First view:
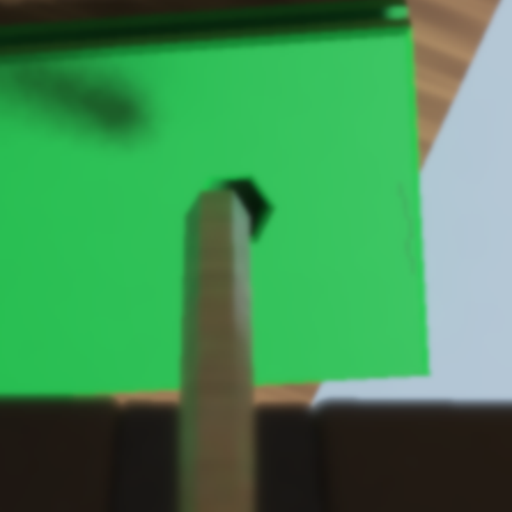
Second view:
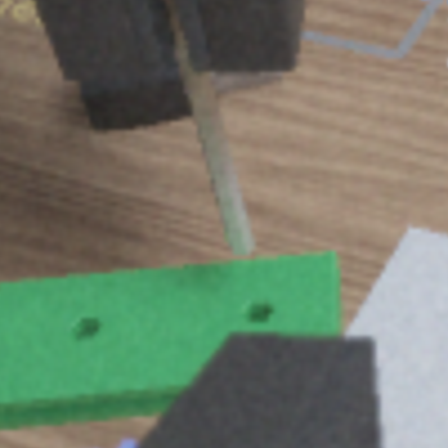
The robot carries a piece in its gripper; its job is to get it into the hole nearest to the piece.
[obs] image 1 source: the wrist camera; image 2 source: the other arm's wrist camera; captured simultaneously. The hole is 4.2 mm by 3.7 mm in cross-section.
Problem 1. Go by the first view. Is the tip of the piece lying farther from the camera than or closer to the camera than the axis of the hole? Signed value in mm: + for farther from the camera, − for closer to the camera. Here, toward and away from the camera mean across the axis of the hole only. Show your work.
The first view: leading end at (216, 214), hole at (232, 210)
The second view: leading end at (242, 248), hole at (257, 310)
Let g be the gap along the axis, d the offset away from the first view's camera, and s the offset to the right in the first view
s ≈ -0.9 mm
In the first view it looks 0.2 mm out along the axis: 0.37 g + 0.93 d + 0.01 s = 0.2
In the second view it looks 8.6 mm out along the axis: 0.68 g - 0.71 d - 0.21 s = 8.6
Solving: g = 8.9 mm, d = -3.3 mm
Answer: -3.3
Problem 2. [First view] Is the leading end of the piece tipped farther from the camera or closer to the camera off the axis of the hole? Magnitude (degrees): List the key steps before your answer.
Leading end at (216, 214)
30 mm back along its center line: (216, 484)
If it were straight, that would be at (216, 472)
The difference has a component of 11.5 px farther from the camera
At about 20.65 px/mm, that's 11.5 / 20.65 = 0.6 mm
Its rear end leans asin(0.6 / 30) = 1° that way, so its leading end points closer to the camera
Answer: 1° closer
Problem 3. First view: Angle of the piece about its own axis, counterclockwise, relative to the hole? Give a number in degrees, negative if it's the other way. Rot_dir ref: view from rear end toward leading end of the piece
-4
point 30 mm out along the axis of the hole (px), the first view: (236, 447)
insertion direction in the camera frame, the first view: [0.10, -0.33, 0.94]
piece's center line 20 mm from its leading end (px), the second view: (213, 140)
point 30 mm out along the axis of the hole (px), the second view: (216, 149)
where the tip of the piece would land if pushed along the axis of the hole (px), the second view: (253, 292)
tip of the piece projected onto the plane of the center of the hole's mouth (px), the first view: (216, 156)
